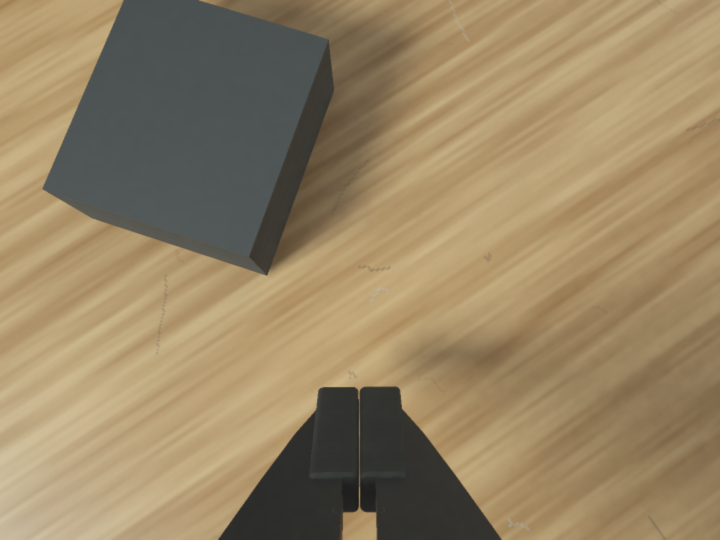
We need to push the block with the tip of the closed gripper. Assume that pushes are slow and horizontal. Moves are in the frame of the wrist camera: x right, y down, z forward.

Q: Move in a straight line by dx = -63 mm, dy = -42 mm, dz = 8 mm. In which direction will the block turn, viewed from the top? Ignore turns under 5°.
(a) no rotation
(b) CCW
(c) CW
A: c
